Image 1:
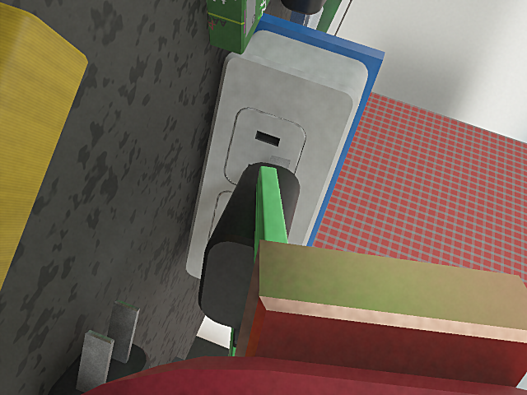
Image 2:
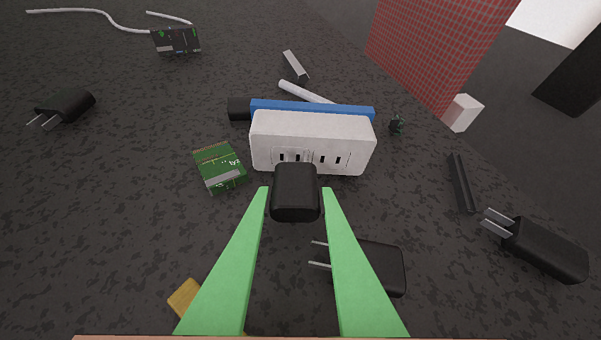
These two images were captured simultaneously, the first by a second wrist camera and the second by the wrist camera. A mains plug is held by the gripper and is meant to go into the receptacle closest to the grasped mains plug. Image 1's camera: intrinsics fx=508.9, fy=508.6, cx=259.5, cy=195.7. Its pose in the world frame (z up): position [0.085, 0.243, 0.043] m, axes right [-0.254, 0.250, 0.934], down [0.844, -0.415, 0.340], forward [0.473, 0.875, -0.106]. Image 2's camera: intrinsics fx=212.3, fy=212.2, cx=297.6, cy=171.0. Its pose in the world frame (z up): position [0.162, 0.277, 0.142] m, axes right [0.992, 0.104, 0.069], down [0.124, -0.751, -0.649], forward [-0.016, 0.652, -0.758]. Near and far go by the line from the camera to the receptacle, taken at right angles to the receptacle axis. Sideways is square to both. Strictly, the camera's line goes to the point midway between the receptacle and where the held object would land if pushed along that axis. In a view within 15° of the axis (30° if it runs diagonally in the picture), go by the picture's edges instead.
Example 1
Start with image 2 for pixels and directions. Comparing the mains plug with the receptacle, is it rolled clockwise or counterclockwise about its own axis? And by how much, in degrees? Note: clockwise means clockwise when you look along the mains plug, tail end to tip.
Counterclockwise, 4°
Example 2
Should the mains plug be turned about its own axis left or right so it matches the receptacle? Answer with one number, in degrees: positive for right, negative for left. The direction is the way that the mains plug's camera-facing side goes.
4
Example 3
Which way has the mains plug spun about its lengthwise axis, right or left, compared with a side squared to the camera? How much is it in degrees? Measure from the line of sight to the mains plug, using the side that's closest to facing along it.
Left, 1°
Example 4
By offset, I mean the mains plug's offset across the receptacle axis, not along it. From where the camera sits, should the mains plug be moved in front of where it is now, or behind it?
behind
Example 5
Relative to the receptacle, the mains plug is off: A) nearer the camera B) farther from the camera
A
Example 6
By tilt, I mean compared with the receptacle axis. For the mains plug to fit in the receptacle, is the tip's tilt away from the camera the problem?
Yes
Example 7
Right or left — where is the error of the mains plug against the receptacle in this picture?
Right
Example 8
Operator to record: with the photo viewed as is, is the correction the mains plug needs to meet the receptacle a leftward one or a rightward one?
Leftward
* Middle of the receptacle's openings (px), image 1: (262, 155)
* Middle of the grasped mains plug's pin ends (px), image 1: (277, 175)
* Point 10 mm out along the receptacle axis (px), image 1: (254, 169)
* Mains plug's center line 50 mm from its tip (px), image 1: (240, 273)
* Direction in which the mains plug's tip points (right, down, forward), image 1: [0.21, -0.51, 0.83]
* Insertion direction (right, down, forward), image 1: [0.27, -0.49, 0.83]
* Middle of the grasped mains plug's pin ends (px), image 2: (296, 153)
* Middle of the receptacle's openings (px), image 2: (289, 157)
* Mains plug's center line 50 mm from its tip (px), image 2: (294, 208)
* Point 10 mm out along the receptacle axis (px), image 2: (289, 167)
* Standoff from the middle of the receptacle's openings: 1.5 mm
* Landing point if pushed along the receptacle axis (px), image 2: (296, 151)
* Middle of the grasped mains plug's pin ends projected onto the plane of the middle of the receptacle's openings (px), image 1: (278, 173)
